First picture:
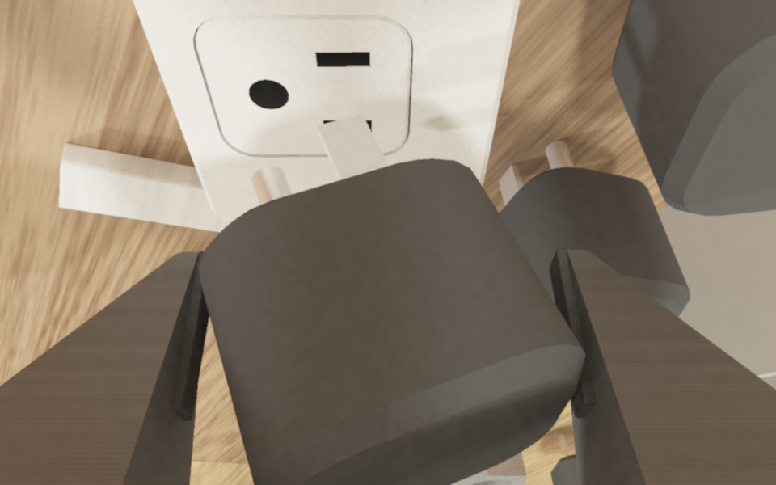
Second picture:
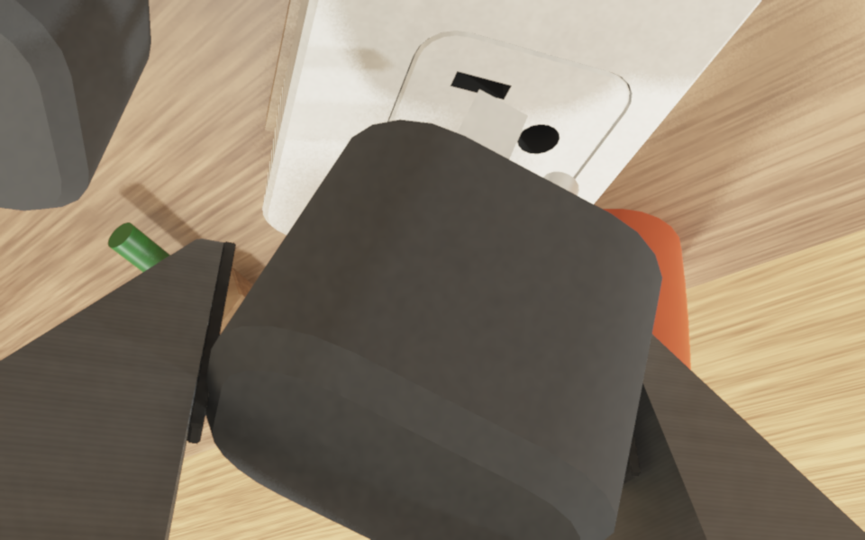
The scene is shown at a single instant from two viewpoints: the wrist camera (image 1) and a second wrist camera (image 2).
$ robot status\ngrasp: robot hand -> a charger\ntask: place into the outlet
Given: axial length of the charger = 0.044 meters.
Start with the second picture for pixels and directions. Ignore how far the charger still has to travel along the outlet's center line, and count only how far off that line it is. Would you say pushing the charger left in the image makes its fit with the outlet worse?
No
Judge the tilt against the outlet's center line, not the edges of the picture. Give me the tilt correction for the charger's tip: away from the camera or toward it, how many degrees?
Toward the camera, 9°
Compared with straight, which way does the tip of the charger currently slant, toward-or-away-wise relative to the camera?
Away from the camera
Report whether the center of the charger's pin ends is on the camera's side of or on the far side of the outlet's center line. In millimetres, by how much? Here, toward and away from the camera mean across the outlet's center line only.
camera's side, 3.7 mm
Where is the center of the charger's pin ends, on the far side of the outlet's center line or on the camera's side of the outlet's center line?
camera's side
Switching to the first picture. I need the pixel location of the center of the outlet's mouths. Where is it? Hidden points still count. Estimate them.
[309, 94]
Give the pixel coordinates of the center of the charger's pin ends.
[307, 164]
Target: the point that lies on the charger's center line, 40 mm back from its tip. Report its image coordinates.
[418, 424]
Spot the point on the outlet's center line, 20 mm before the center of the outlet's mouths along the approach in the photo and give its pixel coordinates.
[300, 206]
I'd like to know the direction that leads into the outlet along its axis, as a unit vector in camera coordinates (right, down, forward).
[-0.01, -0.83, 0.56]
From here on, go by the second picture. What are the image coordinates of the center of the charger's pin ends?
[518, 161]
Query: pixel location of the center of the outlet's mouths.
[498, 129]
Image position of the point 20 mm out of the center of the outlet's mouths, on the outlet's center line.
[508, 251]
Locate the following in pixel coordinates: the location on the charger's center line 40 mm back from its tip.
[399, 446]
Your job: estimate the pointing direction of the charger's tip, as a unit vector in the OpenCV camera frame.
[0.34, -0.72, 0.61]
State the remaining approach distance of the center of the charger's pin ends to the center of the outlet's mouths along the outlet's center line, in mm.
9.4 mm
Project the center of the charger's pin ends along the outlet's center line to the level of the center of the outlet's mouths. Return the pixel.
[513, 107]
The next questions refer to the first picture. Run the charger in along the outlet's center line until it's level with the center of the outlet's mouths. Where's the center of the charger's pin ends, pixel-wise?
[311, 116]
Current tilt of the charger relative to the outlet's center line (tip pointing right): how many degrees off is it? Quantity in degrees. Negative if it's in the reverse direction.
-21
